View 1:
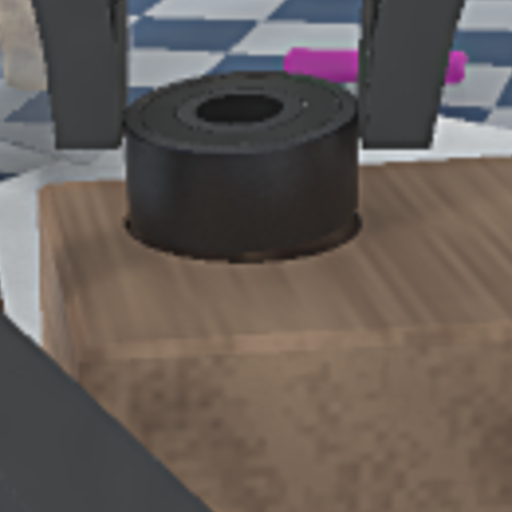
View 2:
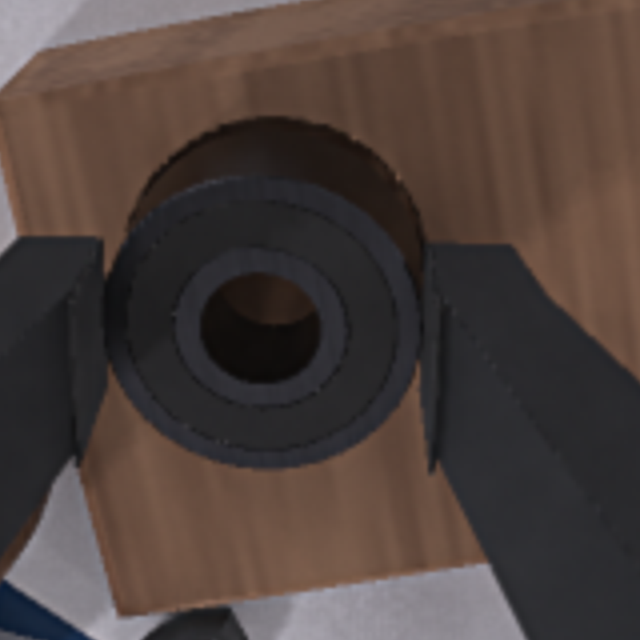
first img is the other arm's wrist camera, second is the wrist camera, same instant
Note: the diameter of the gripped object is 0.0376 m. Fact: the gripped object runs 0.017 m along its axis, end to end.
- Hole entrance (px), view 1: (240, 220)
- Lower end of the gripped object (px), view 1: (240, 205)
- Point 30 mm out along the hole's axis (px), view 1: (246, 46)
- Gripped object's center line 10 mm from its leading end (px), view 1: (239, 150)
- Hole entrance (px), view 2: (274, 265)
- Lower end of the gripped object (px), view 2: (273, 273)
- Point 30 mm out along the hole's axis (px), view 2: (264, 351)
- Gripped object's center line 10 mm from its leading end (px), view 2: (266, 304)
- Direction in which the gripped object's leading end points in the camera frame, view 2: [0.04, -0.43, 0.90]
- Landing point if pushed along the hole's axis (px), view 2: (274, 266)
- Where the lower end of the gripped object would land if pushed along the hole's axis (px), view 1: (240, 220)
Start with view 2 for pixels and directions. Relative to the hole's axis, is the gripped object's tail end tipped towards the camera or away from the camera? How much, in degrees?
4 deg away
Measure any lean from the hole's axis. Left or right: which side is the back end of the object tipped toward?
Left
